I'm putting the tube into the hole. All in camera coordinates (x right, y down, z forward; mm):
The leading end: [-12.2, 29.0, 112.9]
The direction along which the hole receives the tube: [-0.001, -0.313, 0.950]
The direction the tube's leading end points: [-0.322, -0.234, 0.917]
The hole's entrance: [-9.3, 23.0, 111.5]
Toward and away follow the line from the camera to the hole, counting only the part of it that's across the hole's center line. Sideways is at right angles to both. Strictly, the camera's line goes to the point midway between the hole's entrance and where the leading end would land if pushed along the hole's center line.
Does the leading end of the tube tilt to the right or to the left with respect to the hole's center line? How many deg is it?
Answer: left, 17.8°
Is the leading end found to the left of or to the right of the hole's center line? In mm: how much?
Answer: left, 2 mm
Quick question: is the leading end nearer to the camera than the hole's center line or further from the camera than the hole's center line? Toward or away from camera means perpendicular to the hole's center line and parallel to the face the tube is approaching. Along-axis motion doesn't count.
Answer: further
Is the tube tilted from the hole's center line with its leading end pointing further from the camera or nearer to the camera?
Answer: further
